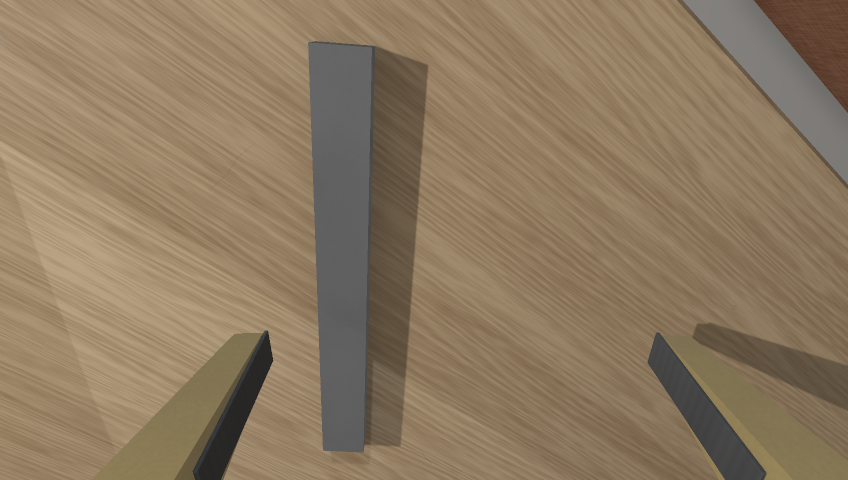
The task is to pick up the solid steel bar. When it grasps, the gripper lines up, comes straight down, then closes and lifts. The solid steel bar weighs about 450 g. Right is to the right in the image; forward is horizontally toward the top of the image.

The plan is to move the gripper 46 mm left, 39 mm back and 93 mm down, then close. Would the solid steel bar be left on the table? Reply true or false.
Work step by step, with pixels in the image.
Open fingertips: (243, 281) and (440, 283)
Their height above the table: 7 mm
Way in: clear.
The fingers overlap it by 5 mm from their tips.
Width at the pads: 22 mm
Once gripped, the pads press on it head-on.
Weight: about 450 g
Center of mass: (344, 286), 3 mm horizontally from the middle of where it's gripped
The pads can hold that.
Answer: false

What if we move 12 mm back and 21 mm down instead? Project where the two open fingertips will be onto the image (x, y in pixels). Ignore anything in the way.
(299, 330) and (608, 332)

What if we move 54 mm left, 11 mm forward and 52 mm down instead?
(149, 218) and (423, 220)

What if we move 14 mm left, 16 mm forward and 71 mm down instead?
(286, 184) and (533, 186)

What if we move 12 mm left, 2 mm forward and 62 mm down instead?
(288, 229) and (540, 230)

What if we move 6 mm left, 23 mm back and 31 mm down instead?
(292, 339) and (574, 341)

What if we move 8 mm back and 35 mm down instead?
(309, 293) and (596, 294)
